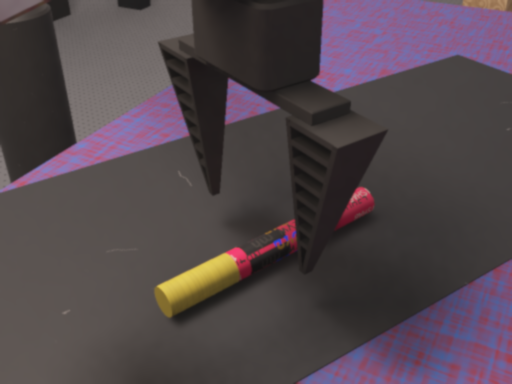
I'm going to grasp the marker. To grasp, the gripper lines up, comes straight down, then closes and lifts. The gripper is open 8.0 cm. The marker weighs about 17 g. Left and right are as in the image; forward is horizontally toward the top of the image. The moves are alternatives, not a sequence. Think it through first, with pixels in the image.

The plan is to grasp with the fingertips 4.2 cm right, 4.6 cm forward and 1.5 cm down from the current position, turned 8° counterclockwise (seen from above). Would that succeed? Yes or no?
Open fingertips: (279, 177) and (378, 231)
Their height above the table: 0.4 cm
Way in: clear.
The fingers overlap it by 1.2 cm from their tips.
Width at the pads: 1.6 cm
Once gripped, the pads press on it about 5° from head-on.
Weight: about 17 g
Center of mass: (274, 245), 5.5 cm horizontally from the middle of where it's gripped
The pads can hold that.
Answer: Yes

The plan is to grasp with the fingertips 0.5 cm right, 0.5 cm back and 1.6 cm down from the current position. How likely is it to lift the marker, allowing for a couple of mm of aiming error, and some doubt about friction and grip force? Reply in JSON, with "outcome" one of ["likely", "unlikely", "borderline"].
Open fingertips: (225, 222) and (312, 300)
Their height above the table: 0.3 cm
Way in: clear.
The fingers overlap it by 1.3 cm from their tips.
Width at the pads: 1.6 cm
Once gripped, the pads press on it head-on.
Weight: about 17 g
Center of mass: (274, 245), 0.7 cm horizontally from the middle of where it's gripped
The pads can hold that.
Answer: {"outcome": "likely"}

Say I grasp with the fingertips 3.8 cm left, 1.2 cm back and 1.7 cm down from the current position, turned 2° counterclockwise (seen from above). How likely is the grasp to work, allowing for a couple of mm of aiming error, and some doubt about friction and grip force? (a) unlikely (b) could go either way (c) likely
Open fingertips: (149, 231) and (227, 311)
Their height above the table: 0.2 cm
Way in: clear.
The fingers overlap it by 1.4 cm from their tips.
Width at the pads: 1.6 cm
Once gripped, the pads press on it about 5° from head-on.
Weight: about 17 g
Center of mass: (274, 245), 4.5 cm horizontally from the middle of where it's gripped
The pads can hold that.
Answer: c

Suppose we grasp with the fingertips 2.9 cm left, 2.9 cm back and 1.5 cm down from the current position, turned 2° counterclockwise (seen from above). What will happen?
Open fingertips: (161, 247) and (245, 334)
Their height above the table: 0.4 cm
Way in: clear.
The fingers overlap it by 1.2 cm from their tips.
Width at the pads: 1.6 cm
Once gripped, the pads press on it head-on.
Weight: about 17 g
Center of mass: (274, 245), 4.8 cm horizontally from the middle of where it's gripped
The pads can hold that.
Answer: It's held firmly, and lifts cleanly.

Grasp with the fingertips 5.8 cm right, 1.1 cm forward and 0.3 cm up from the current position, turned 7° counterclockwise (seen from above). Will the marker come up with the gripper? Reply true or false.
Open fingertips: (309, 183) and (425, 245)
Their height above the table: 2.2 cm
Way in: clear.
Between the pads: nothing. They close 0.6 cm short of it.
Answer: false

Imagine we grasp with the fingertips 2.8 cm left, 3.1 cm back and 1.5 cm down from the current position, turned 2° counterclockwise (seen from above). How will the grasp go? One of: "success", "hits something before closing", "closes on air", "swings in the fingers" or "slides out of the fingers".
Open fingertips: (161, 248) and (247, 336)
Their height above the table: 0.5 cm
Way in: clear.
The fingers overlap it by 1.2 cm from their tips.
Width at the pads: 1.5 cm
Once gripped, the pads press on it head-on.
Weight: about 17 g
Center of mass: (274, 245), 4.8 cm horizontally from the middle of where it's gripped
The pads can hold that.
Answer: success
